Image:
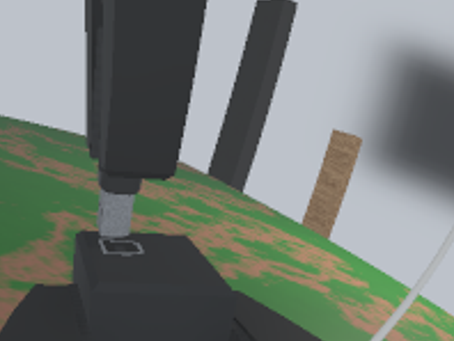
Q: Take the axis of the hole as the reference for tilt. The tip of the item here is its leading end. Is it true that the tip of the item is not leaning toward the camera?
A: Yes

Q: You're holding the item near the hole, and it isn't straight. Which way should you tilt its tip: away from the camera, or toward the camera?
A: toward

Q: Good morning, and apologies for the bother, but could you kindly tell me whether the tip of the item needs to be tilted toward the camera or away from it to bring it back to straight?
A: Toward

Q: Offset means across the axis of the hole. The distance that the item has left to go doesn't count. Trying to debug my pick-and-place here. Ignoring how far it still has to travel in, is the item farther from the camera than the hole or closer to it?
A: Farther

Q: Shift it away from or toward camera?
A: Toward

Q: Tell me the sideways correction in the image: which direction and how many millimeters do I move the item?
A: Right, 3 mm

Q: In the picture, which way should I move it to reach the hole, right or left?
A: right

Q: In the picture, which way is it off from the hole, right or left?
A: left
